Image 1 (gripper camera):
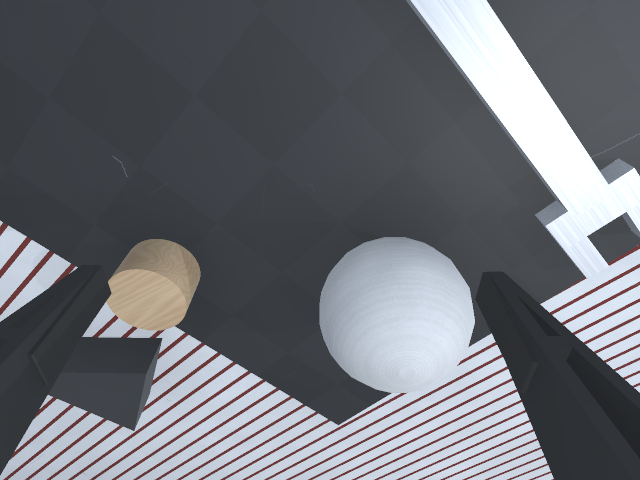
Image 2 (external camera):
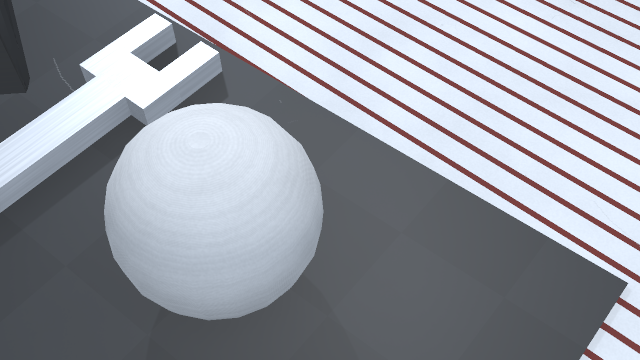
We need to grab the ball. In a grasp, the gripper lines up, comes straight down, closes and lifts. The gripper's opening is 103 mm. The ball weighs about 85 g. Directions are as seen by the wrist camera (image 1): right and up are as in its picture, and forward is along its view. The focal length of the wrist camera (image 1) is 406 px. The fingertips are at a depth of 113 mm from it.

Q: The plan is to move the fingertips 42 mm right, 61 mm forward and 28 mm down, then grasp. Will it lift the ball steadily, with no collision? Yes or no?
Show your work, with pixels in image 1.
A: Open fingertips: (281, 330) and (521, 334)
Their height above the table: 38 mm
Way in: clear.
The fingers overlap it by 27 mm from their tips.
Width at the pads: 62 mm
Once gripped, the pads press on it about 10° from head-on.
Weight: about 85 g
Center of mass: (394, 312), 6 mm horizontally from the middle of where it's gripped
The pads can hold that.
Answer: Yes

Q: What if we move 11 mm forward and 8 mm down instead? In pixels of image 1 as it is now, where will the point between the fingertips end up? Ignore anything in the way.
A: (296, 304)

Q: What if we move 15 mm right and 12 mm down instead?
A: (345, 326)
